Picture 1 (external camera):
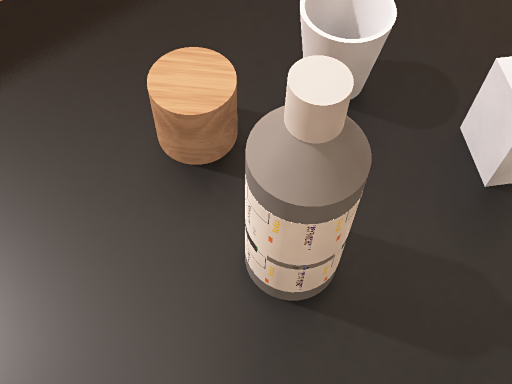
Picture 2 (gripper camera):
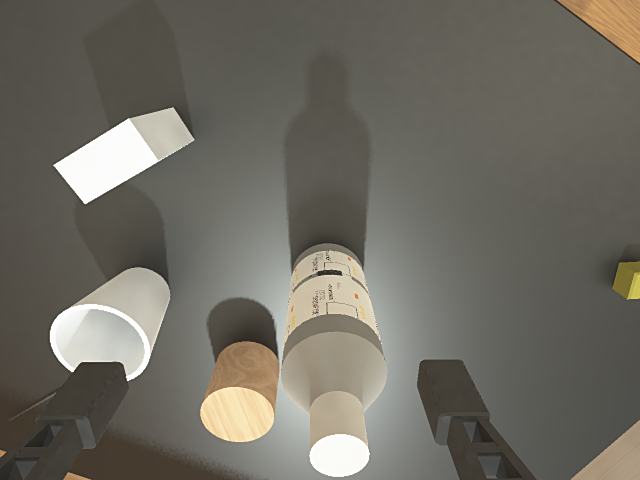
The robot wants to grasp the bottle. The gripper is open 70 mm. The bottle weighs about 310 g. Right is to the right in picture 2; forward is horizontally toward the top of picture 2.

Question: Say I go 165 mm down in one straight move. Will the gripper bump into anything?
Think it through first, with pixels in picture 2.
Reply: Path of the gripper's tip: [273, 374] to [298, 189]
Height above the table: 234 mm to 69 mm
Nothing is in the way.
Answer: No
